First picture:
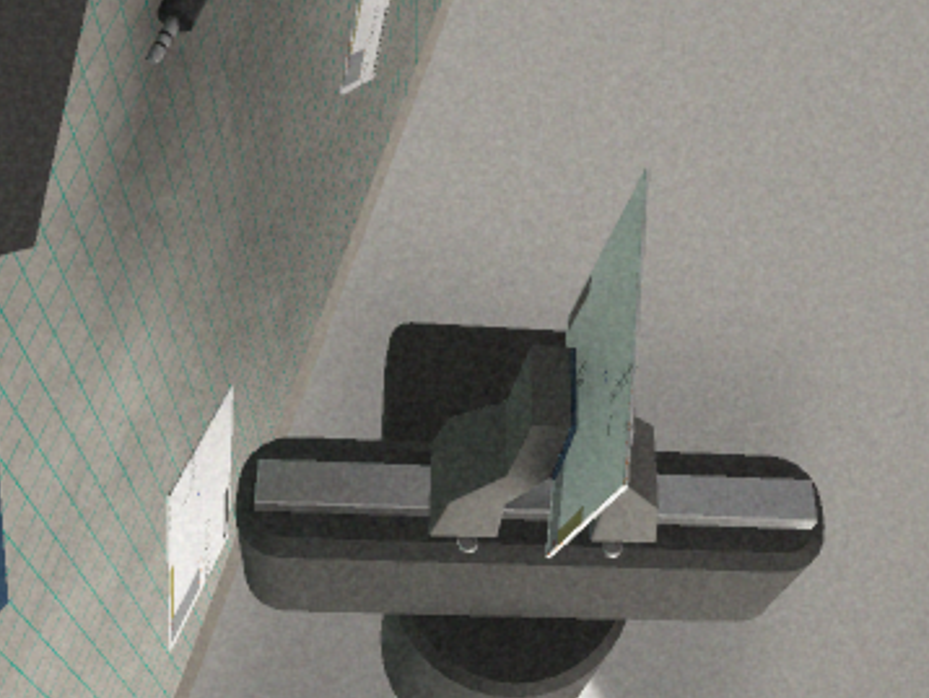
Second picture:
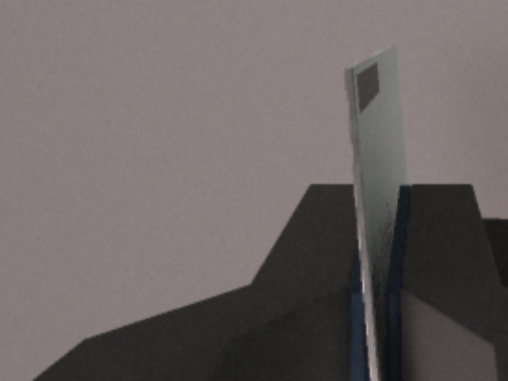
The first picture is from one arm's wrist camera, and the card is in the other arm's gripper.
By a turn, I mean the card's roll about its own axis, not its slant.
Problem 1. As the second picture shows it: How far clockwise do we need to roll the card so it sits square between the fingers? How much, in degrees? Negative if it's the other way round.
5
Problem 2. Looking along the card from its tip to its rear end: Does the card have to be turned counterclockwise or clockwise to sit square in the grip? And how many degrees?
5° counterclockwise
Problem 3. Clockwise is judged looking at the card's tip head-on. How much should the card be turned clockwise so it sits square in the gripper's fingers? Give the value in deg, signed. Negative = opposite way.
-5
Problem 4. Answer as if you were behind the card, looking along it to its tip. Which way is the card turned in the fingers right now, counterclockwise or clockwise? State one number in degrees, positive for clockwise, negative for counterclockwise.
-5
